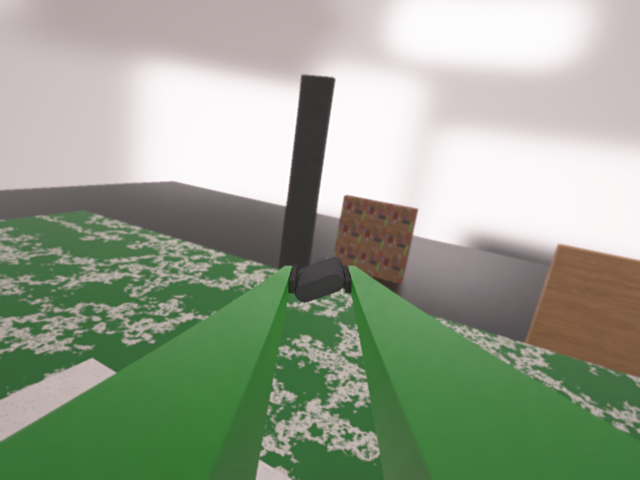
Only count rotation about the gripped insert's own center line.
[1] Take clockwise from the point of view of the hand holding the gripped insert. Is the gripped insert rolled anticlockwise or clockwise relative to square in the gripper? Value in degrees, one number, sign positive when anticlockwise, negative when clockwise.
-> 21

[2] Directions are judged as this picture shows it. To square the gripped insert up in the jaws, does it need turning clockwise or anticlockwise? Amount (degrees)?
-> clockwise, 21°
